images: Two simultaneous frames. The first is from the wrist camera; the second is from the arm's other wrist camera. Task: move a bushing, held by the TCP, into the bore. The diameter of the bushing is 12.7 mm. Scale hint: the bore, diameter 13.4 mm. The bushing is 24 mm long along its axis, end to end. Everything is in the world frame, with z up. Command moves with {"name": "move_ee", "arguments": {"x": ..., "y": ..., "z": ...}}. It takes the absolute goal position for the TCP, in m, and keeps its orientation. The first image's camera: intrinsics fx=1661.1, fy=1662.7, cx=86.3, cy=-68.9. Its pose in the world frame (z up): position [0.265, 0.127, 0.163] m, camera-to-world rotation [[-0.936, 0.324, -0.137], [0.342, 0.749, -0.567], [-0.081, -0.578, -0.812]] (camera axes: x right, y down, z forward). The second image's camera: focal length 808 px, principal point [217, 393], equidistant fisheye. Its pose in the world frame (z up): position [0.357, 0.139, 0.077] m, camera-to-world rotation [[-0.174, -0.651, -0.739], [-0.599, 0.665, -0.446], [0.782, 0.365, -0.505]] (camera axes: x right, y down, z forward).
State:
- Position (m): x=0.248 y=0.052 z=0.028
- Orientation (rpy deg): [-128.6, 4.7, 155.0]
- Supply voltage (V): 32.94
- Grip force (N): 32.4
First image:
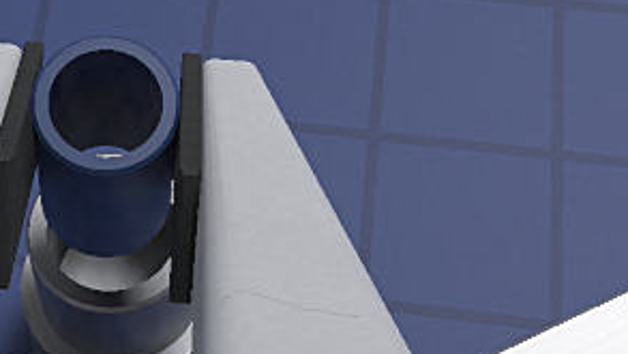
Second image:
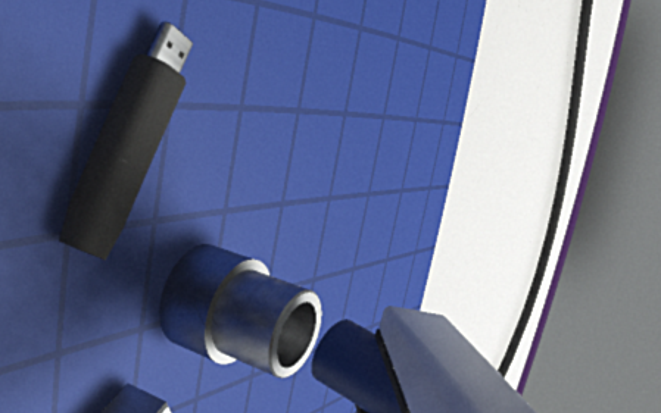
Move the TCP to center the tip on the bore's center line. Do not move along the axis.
{"name": "move_ee", "arguments": {"x": 0.248, "y": 0.052, "z": 0.028}}

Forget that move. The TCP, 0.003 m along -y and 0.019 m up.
{"name": "move_ee", "arguments": {"x": 0.248, "y": 0.049, "z": 0.047}}
